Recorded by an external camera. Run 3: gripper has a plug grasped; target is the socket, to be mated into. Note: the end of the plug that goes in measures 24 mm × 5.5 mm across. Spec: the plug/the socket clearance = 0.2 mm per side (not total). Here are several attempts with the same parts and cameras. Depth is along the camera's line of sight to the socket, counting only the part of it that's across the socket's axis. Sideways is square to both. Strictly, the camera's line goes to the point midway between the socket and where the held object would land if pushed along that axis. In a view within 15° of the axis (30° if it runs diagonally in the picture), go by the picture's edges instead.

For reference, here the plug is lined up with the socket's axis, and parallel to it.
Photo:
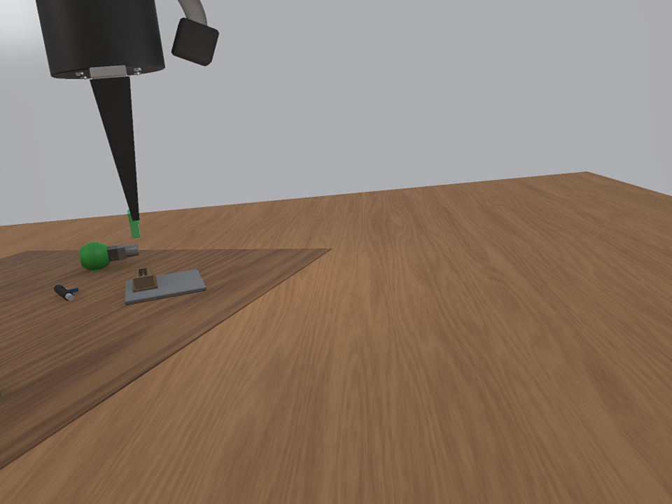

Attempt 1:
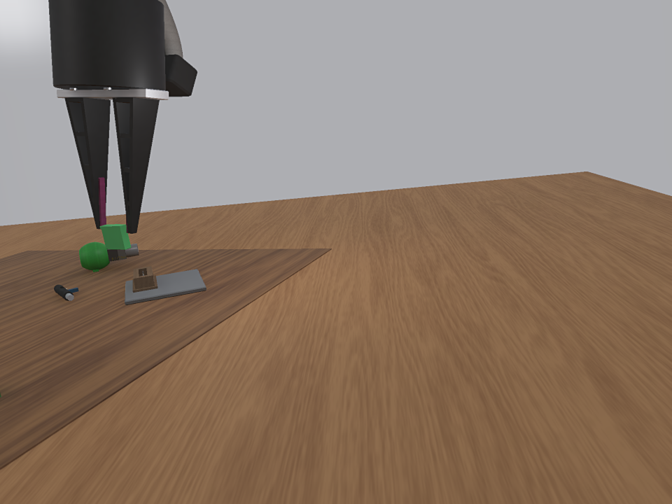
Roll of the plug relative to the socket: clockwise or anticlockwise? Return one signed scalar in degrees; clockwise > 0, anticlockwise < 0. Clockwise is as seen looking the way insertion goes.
-36
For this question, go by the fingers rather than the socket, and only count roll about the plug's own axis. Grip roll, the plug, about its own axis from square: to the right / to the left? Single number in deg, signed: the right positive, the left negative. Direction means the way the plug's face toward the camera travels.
-7
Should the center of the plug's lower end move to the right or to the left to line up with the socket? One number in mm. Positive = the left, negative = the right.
-13.9
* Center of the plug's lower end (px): (118, 248)
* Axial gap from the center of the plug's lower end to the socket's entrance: 18.5 mm

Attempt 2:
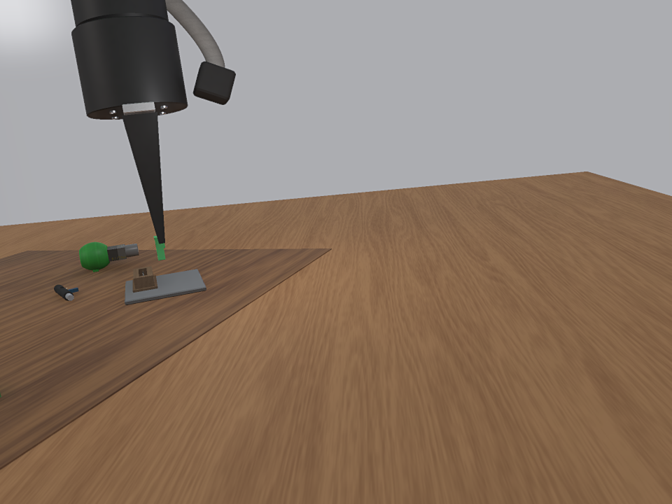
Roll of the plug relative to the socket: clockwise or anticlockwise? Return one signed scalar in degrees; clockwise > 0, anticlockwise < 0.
0
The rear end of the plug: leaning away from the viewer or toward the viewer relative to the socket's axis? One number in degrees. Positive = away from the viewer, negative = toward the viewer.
6
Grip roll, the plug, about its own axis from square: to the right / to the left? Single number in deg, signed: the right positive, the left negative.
0
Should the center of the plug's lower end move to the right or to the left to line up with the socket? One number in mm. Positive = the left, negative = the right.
15.5
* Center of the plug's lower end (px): (161, 258)
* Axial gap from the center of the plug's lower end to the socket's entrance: 2.2 mm

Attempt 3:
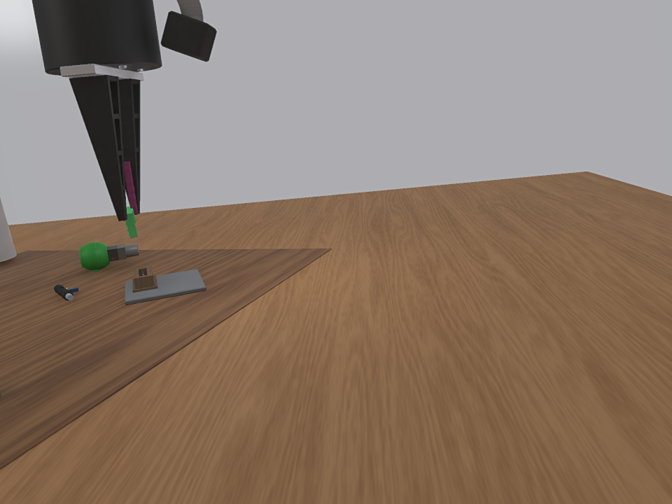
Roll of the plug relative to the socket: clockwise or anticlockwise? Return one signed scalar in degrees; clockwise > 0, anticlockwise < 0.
-4
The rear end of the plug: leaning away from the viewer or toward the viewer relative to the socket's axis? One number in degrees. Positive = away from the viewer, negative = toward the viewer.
-5
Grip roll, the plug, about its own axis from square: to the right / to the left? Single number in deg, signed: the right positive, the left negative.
24
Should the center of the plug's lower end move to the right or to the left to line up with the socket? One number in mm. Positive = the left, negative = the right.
-2.2
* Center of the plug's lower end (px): (132, 233)
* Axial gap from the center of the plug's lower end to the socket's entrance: 29.9 mm

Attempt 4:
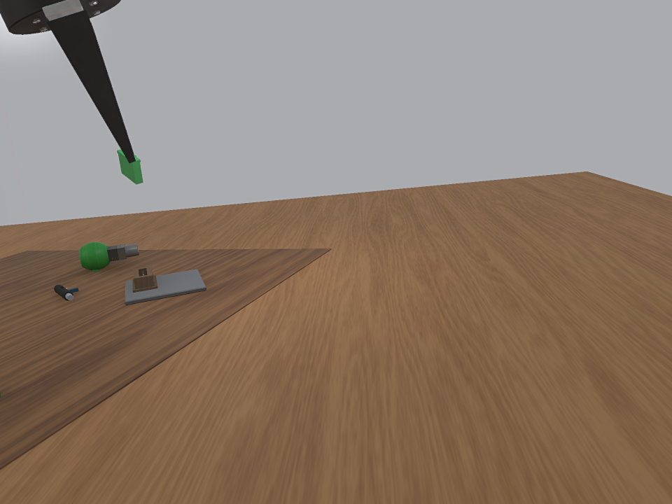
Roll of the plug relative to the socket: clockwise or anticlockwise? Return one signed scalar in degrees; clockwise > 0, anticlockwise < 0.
-22
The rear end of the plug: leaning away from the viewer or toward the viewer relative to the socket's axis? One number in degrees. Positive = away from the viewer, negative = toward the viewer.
-20
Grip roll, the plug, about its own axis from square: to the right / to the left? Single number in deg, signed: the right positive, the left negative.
22
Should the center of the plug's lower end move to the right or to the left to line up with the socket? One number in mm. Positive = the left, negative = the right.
4.5
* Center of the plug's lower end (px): (132, 178)
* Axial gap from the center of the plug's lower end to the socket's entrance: 70.0 mm

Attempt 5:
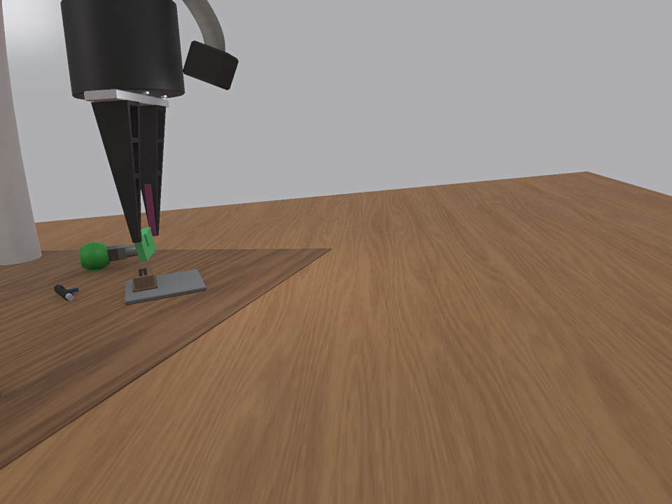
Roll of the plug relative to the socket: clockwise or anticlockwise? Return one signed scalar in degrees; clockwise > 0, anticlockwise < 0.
19
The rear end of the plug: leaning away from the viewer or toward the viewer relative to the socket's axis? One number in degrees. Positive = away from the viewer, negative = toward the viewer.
-5
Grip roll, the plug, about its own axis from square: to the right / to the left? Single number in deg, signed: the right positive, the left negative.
4
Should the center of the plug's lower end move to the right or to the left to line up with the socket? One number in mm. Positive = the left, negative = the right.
6.1
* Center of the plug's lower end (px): (148, 255)
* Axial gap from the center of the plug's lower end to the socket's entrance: 12.2 mm

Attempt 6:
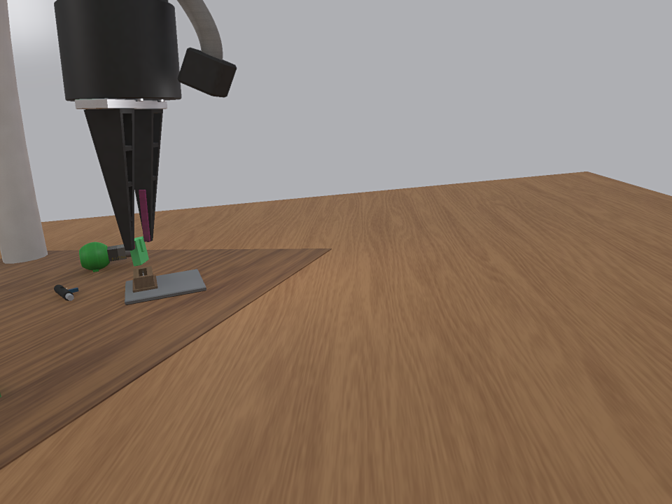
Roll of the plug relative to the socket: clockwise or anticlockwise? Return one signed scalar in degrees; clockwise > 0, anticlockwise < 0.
13
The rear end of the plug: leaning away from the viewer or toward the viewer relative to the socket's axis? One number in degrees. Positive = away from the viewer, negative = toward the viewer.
5
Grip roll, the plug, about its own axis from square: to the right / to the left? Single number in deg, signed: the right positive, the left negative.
13
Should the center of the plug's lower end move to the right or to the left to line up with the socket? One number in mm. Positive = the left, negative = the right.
0.4
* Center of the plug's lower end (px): (141, 263)
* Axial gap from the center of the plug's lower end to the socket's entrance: 8.9 mm

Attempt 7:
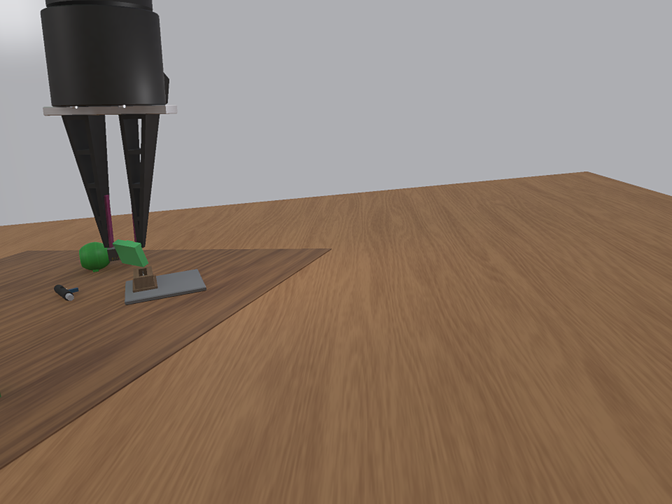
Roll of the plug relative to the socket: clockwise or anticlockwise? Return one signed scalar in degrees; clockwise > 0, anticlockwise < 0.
-38
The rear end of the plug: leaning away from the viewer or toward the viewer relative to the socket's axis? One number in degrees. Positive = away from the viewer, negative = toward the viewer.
-15
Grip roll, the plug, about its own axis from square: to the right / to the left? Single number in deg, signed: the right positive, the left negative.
-25
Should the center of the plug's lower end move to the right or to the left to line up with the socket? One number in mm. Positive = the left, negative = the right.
-4.1
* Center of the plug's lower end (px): (135, 263)
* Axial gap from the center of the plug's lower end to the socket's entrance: 6.5 mm
